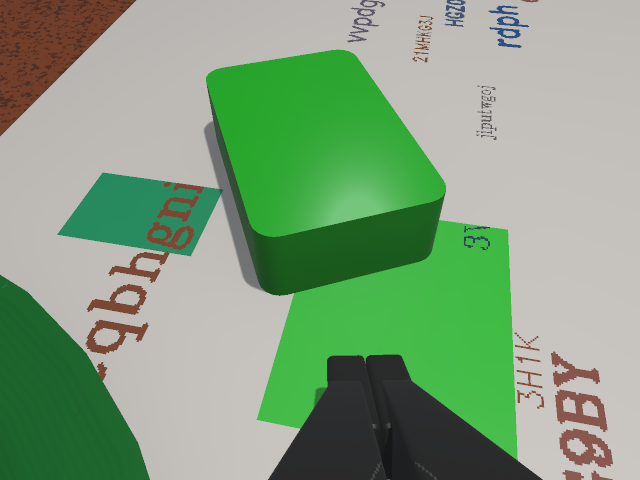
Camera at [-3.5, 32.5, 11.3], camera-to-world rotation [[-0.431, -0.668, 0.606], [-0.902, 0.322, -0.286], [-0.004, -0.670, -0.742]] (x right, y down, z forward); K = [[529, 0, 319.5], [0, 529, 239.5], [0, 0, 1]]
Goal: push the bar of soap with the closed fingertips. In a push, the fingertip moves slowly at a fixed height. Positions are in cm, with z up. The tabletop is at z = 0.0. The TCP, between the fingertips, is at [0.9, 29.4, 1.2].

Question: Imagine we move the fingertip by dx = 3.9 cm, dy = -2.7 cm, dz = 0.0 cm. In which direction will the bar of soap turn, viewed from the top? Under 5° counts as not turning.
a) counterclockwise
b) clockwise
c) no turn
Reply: a

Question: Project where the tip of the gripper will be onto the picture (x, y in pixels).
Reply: [384, 217]
